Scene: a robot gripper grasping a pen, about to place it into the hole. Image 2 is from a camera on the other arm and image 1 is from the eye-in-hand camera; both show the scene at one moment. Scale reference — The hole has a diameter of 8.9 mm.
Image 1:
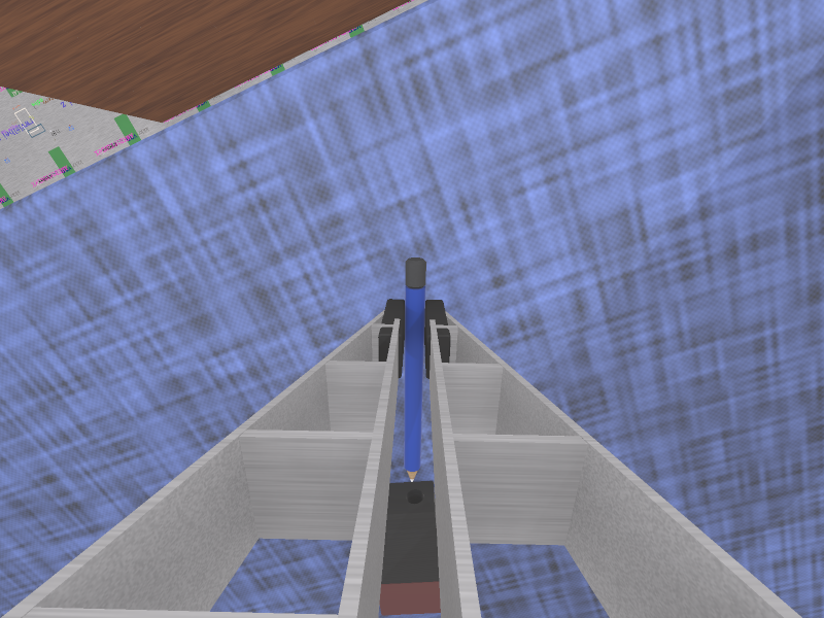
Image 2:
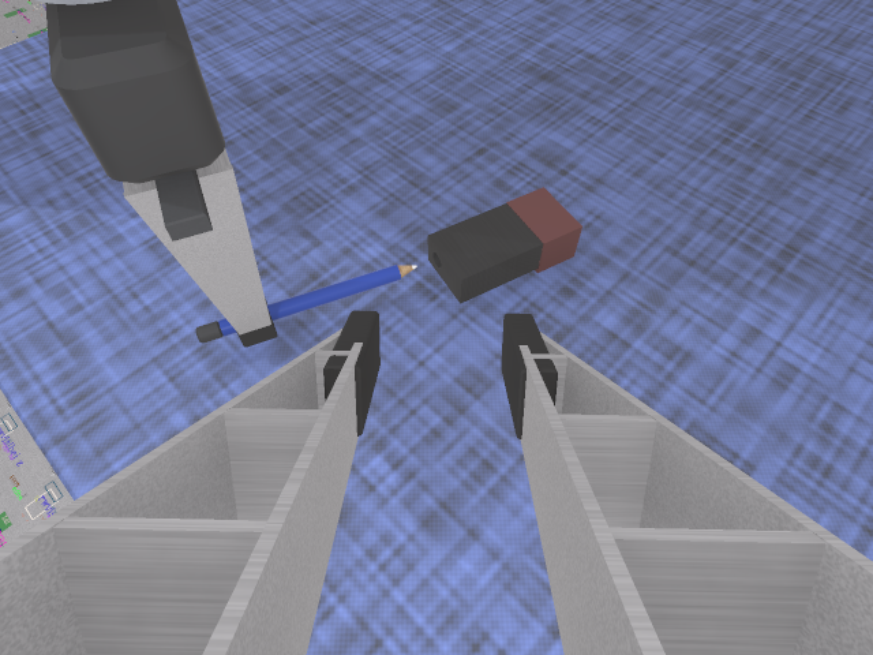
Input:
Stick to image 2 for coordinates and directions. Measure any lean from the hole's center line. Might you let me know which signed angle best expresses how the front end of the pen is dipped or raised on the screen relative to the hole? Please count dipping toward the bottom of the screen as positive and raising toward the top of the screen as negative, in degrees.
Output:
+5.1°
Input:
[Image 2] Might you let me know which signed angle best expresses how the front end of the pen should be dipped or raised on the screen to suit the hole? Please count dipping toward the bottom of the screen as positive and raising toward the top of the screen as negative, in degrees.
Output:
-5.1°
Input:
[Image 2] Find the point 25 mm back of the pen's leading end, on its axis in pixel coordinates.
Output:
[370, 281]
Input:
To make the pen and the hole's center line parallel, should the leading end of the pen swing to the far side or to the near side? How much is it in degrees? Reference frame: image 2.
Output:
3.2° to the far side
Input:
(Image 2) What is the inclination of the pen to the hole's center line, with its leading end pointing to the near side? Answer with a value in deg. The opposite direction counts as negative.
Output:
+3.2
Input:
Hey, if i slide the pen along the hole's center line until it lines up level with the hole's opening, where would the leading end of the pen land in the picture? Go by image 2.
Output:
[437, 257]
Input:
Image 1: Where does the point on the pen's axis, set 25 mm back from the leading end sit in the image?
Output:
[412, 439]
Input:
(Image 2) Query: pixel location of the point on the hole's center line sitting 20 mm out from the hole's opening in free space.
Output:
[402, 274]
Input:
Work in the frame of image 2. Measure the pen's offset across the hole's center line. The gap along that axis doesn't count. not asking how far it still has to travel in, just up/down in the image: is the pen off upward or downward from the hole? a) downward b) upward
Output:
b
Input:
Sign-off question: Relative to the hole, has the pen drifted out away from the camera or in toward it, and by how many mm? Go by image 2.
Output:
In toward the camera, 2.0 mm
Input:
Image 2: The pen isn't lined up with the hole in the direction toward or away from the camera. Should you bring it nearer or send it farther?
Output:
Farther
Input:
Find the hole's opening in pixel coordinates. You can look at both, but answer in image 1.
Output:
[415, 496]
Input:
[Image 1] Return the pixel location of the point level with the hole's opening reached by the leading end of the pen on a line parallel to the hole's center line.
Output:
[414, 500]
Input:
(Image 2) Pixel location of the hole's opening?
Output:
[436, 260]
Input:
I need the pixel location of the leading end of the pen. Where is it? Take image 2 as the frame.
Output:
[416, 266]
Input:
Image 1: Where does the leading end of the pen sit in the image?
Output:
[412, 481]
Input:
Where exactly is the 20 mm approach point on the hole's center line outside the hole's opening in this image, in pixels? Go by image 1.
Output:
[411, 464]
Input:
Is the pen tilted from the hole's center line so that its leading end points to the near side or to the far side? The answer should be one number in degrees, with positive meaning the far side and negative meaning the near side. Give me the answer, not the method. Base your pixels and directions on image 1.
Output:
+1.2
